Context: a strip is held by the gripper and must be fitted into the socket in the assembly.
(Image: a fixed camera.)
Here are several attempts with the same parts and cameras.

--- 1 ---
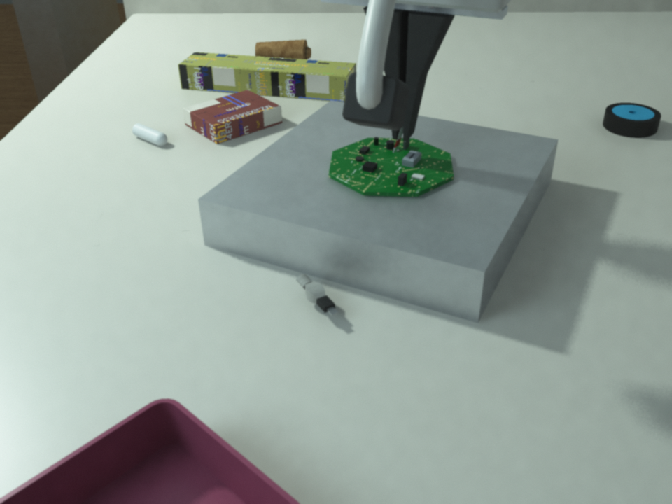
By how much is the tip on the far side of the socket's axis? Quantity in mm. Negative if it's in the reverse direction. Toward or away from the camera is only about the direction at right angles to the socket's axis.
4.5
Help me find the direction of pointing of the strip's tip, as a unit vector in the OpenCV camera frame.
[-0.25, 0.82, 0.51]
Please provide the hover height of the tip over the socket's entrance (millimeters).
1.2 mm

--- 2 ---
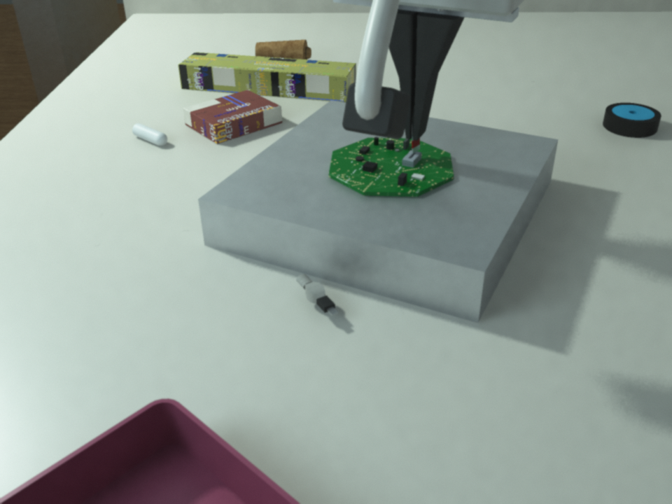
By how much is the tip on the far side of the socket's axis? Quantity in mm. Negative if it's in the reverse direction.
6.7
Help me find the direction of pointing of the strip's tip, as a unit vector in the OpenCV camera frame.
[0.08, 0.85, 0.52]
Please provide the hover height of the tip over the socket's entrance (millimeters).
0.2 mm

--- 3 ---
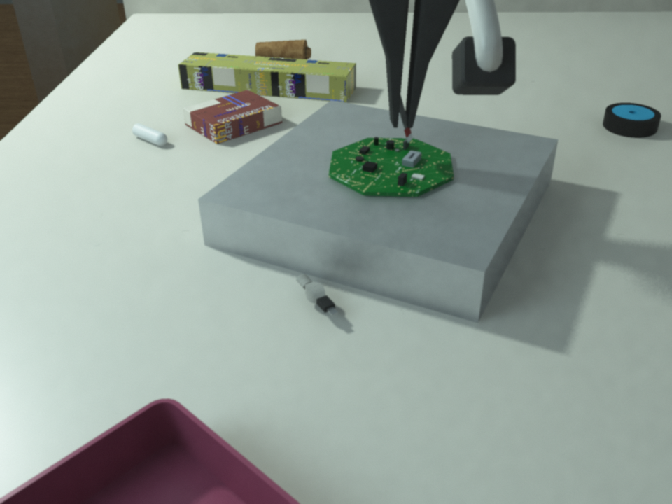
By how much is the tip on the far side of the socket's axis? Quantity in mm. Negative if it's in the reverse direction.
0.7
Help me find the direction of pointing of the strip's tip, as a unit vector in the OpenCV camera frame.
[0.30, 0.87, 0.40]
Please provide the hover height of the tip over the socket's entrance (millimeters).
11.7 mm

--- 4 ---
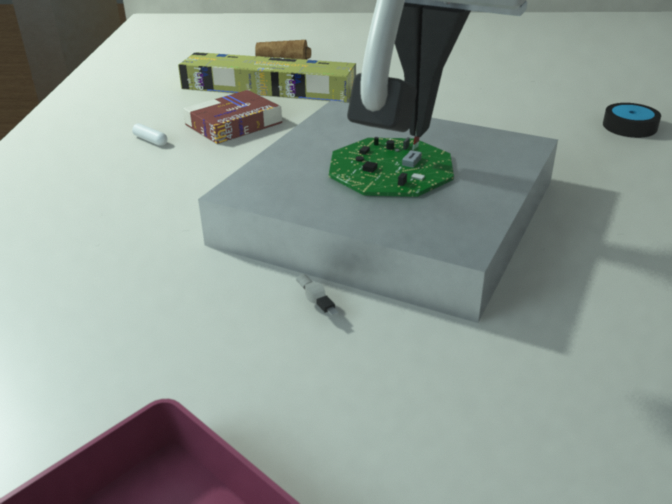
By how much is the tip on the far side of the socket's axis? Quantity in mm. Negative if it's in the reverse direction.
-0.2
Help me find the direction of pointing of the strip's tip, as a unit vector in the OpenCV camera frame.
[-0.09, 0.85, 0.52]
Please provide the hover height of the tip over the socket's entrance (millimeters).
6.3 mm

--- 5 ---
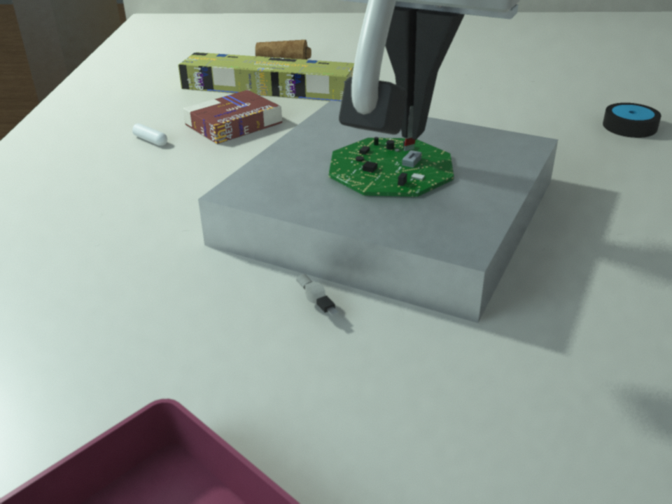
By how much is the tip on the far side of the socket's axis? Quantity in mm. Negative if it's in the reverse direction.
3.6
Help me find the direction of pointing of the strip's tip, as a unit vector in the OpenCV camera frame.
[-0.07, 0.81, 0.59]
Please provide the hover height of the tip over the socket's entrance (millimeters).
2.9 mm

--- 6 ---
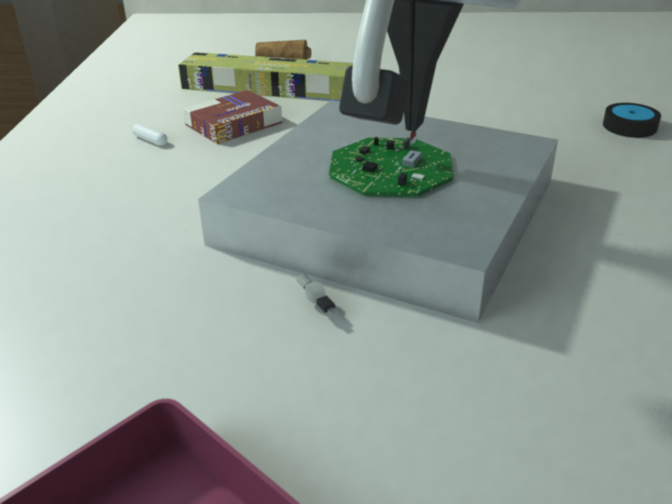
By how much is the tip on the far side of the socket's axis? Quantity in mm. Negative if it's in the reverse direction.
0.0
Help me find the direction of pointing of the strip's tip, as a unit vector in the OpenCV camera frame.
[0.01, 0.83, 0.55]
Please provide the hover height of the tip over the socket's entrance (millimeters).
9.9 mm

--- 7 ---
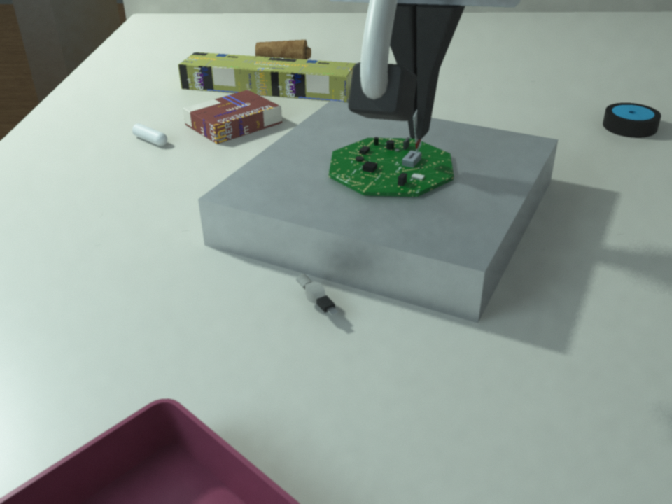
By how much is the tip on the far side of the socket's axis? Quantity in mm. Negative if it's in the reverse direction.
-1.4
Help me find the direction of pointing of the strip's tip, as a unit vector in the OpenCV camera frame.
[0.16, 0.58, 0.80]
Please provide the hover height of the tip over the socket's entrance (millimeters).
6.5 mm

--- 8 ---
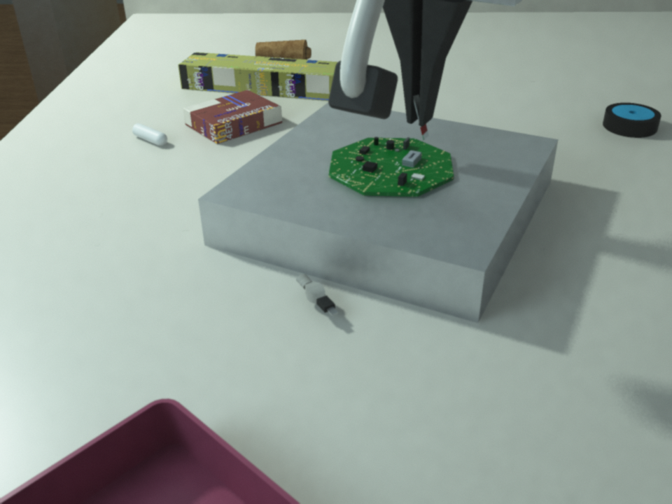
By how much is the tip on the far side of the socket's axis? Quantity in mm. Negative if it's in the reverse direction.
7.1
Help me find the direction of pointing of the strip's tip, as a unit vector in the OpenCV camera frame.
[0.28, 0.87, 0.41]
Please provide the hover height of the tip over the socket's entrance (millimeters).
11.3 mm
